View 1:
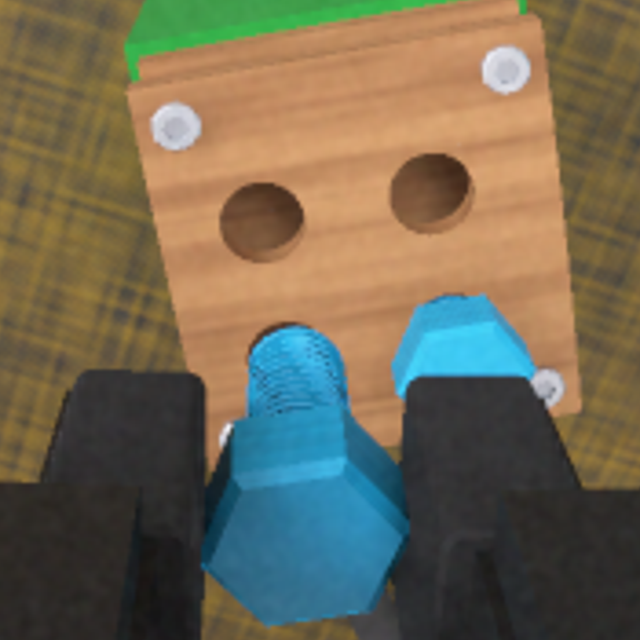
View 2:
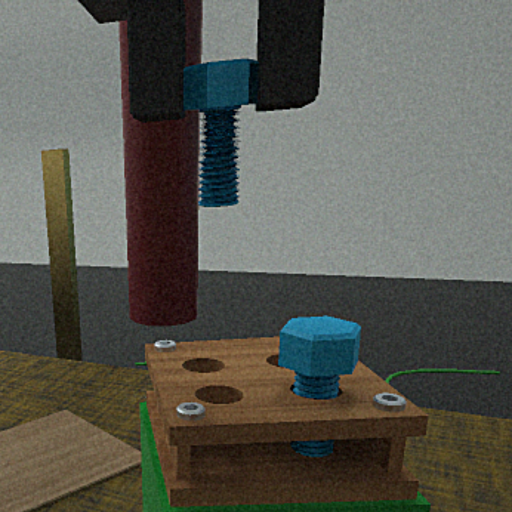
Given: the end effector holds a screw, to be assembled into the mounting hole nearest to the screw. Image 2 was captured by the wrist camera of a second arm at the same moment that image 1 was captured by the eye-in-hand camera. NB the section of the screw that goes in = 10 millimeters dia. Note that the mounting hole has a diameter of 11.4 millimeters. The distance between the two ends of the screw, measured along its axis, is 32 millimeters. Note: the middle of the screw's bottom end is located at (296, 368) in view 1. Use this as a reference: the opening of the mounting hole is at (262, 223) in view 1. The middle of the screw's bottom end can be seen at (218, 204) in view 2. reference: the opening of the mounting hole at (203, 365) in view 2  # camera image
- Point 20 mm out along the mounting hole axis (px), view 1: (262, 281)
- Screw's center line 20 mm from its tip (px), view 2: (219, 117)
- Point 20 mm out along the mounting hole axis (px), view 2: (203, 293)

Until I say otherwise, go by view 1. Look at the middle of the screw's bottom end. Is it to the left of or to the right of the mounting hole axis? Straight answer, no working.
Right

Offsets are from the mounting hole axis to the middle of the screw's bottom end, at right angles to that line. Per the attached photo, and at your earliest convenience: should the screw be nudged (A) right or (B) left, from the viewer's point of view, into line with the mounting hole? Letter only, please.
B
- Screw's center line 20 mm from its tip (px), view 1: (301, 475)
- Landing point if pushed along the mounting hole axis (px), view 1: (287, 224)

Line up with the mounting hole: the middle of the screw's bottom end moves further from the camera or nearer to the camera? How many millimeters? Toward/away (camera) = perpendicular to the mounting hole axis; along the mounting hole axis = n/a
0 mm
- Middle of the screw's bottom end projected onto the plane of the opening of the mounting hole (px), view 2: (215, 365)
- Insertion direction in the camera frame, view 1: [0.02, -0.33, 0.94]

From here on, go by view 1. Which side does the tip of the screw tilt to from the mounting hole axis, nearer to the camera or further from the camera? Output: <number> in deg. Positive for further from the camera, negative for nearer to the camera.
-1.4

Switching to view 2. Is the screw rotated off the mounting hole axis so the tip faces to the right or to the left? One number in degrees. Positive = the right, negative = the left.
0.0
